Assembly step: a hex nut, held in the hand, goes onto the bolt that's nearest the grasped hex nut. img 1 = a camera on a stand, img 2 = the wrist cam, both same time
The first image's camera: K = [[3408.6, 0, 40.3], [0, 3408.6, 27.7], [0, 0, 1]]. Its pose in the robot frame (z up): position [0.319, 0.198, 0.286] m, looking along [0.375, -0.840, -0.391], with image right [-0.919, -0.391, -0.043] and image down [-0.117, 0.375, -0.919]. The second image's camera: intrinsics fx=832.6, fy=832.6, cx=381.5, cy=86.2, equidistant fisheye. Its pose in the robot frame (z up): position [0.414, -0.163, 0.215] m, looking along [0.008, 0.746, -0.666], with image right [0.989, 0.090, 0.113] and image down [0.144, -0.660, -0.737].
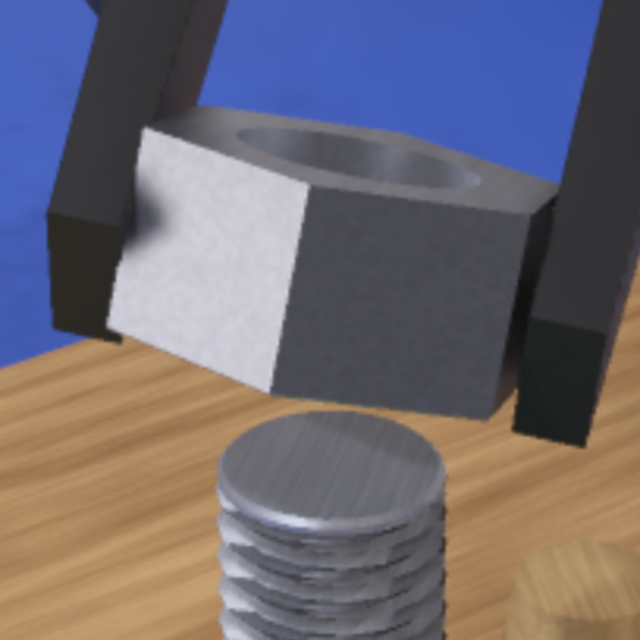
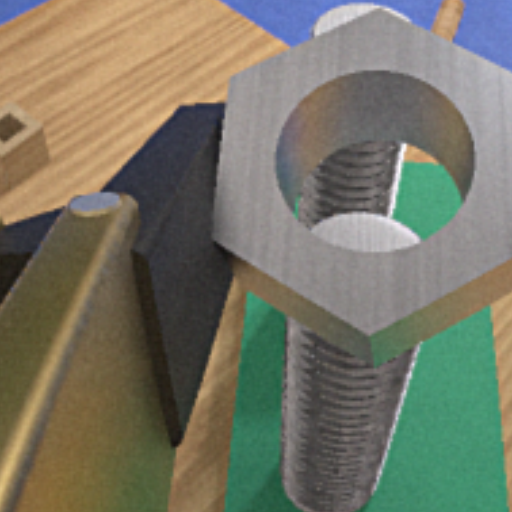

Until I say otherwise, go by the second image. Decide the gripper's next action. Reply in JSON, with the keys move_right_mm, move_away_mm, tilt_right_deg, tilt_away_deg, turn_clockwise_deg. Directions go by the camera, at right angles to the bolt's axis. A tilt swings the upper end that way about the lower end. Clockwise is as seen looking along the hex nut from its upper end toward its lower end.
{"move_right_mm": -0.9, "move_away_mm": -0.5, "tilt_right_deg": 5, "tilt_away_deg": 19, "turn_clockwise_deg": 0}
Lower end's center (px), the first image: [319, 355]
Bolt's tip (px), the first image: [330, 463]
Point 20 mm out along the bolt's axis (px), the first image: [328, 287]
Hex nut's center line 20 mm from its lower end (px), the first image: [357, 161]
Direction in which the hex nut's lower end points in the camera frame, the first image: [-0.18, 0.98, 0.14]
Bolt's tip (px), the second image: [363, 267]
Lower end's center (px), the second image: [378, 216]
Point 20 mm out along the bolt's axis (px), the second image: [378, 183]
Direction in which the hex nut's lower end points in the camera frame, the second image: [0.02, 0.50, 0.87]
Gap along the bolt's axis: 12.4 mm
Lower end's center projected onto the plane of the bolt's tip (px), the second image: [369, 266]
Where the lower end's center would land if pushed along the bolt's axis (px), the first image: [320, 464]

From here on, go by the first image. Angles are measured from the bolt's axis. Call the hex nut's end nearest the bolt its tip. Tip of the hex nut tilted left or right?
Left
